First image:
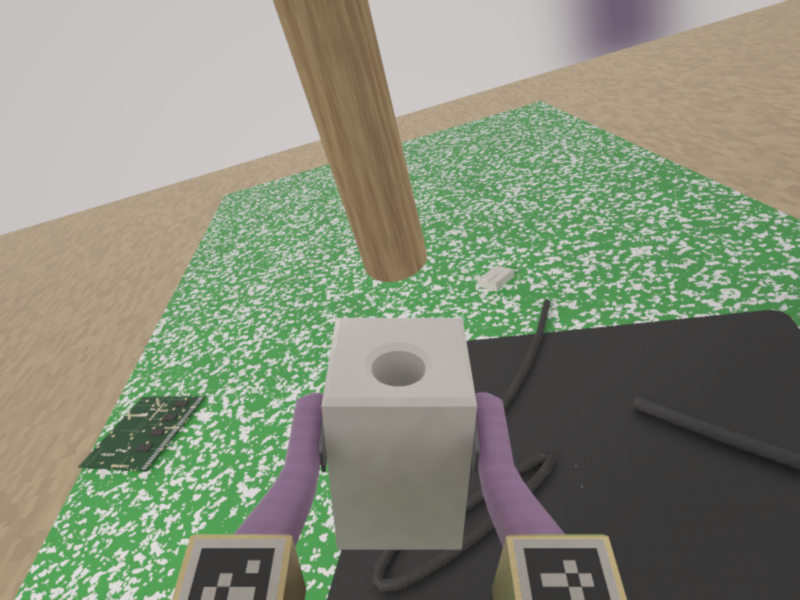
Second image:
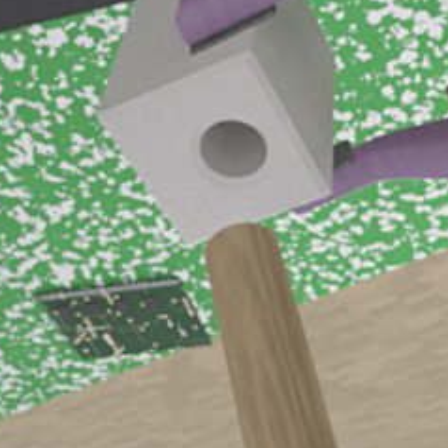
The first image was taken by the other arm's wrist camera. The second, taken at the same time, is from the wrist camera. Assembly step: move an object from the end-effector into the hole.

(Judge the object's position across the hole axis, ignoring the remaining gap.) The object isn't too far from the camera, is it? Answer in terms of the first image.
No, it isn't.
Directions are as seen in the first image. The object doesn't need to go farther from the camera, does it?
Yes, it does.
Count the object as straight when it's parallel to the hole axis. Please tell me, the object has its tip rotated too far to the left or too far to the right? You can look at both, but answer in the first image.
Too far to the right.
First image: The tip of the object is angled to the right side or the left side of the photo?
It is angled to the right side.
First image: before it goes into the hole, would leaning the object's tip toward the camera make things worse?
no
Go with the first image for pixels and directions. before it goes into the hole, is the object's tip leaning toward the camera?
no
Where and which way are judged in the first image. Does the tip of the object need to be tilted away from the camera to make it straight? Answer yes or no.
no
